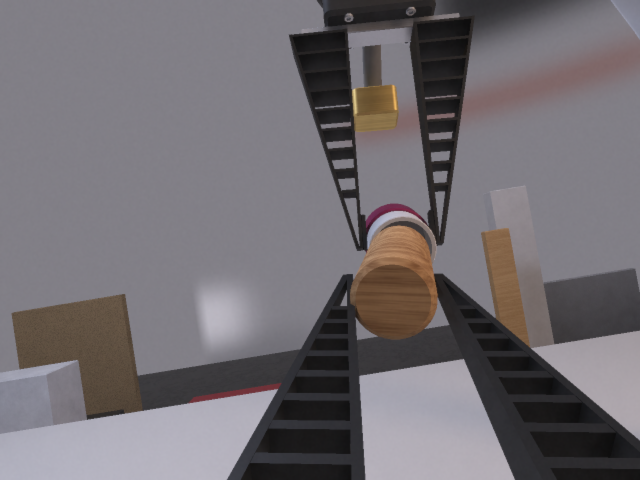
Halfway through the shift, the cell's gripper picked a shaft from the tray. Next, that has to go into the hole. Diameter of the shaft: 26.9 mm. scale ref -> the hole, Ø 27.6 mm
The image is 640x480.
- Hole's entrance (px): (402, 249)
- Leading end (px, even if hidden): (398, 254)
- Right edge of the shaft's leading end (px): (425, 255)
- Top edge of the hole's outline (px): (403, 220)
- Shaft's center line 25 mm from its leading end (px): (397, 268)
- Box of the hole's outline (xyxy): [373, 220, 432, 277]
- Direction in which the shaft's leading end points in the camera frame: [0.20, -0.19, 0.96]
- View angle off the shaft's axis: 13 degrees
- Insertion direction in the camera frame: [0.06, -0.19, 0.98]
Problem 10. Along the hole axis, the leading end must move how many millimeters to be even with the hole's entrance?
Can't tell exactly from nearly end-on: probably 7 to 28 mm. A side view would help.
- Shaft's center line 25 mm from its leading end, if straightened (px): (406, 269)
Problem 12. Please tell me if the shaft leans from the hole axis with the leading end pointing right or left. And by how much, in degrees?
8 degrees right
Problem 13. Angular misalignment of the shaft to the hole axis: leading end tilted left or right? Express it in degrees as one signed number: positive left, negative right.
-8
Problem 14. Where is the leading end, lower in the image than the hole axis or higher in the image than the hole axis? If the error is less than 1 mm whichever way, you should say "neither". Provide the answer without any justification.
neither
